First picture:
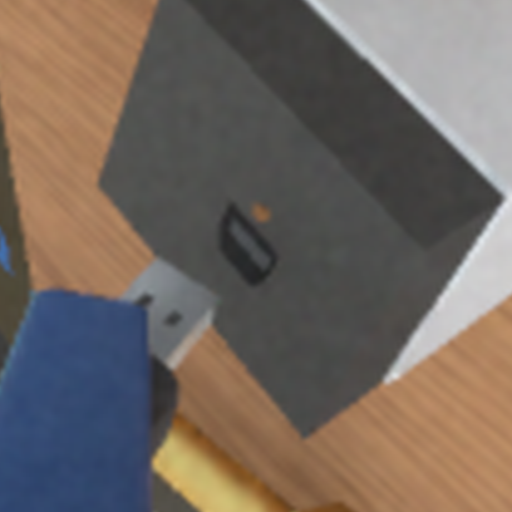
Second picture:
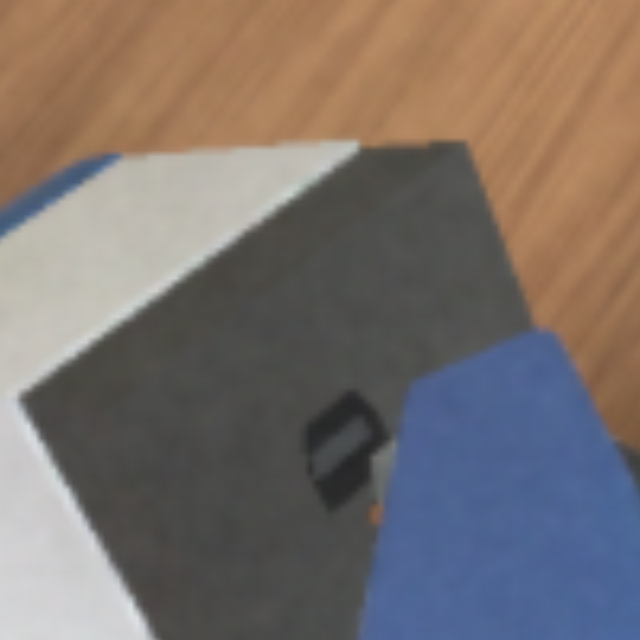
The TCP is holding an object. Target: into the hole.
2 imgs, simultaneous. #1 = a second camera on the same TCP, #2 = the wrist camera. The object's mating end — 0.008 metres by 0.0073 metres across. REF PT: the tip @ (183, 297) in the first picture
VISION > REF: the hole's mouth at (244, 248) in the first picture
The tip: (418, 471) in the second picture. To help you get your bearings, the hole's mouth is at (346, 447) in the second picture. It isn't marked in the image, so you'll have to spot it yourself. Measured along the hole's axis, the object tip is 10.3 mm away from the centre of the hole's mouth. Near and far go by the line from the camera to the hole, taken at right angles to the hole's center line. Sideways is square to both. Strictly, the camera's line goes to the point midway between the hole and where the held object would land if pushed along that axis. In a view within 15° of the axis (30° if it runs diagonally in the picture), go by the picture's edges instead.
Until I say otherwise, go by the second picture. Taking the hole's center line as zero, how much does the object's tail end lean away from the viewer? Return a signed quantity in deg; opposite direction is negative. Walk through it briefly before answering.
Tip at (418, 471)
10 mm back along its center line: (482, 510)
If it were straight, that would be at (511, 487)
The difference has a component of 20.8 px toward the viewer
At about 9.73 px/mm, that's 20.8 / 9.73 = 2.1 mm
Its tail end leans asin(2.1 / 10) = 12° that way, so its tip points away from the viewer
Answer: -12
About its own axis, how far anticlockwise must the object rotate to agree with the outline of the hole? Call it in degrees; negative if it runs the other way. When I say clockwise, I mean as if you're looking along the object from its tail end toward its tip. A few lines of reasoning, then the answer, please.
Across its tip, its midline runs from (378, 502) to (459, 440)
Matched to the hole, that would run from (376, 498) to (461, 444)
So it's rolled about 6° anticlockwise
Answer: -6
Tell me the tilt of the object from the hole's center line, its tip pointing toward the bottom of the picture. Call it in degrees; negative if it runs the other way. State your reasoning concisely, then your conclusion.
Tip at (418, 471)
10 mm back along its center line: (482, 510)
If it were straight, that would be at (511, 487)
The difference has a component of 27.5 px toward the bottom of the picture
At about 13.9 px/mm, that's 27.5 / 13.9 = 2.0 mm
Its tail end leans asin(2.0 / 10) = 12° that way, so its tip points toward the top of the picture
Answer: -12
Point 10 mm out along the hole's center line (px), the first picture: (177, 286)
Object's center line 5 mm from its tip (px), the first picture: (156, 327)
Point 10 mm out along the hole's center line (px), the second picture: (428, 460)
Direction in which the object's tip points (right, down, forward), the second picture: [-0.40, -0.34, 0.85]
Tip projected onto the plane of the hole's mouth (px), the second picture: (334, 457)
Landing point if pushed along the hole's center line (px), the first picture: (252, 257)
